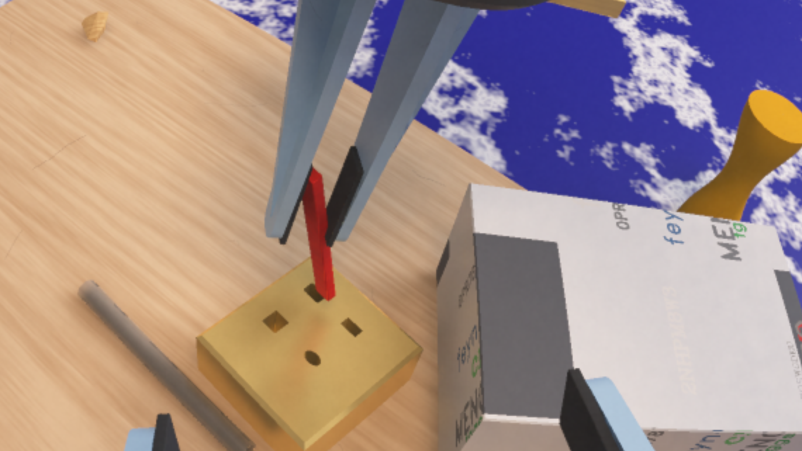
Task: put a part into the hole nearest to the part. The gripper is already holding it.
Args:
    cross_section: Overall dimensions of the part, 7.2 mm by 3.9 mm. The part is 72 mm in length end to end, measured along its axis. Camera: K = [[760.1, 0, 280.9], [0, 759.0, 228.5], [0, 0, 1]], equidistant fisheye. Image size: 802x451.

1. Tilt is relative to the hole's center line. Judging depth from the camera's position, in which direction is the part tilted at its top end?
Toward the camera's position
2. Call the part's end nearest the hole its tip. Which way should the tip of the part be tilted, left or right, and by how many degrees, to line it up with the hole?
Left, 9 degrees
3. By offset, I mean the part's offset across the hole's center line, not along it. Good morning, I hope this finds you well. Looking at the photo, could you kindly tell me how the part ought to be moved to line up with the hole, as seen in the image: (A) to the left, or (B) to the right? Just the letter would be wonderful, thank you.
A
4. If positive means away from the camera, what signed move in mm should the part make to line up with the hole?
+4.9 mm
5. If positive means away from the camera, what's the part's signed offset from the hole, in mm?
-4.9 mm
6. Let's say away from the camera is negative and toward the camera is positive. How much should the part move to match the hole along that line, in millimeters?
-4.9 mm
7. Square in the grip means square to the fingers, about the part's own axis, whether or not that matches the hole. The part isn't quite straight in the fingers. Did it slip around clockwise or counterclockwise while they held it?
It slipped around counterclockwise, 33 degrees.
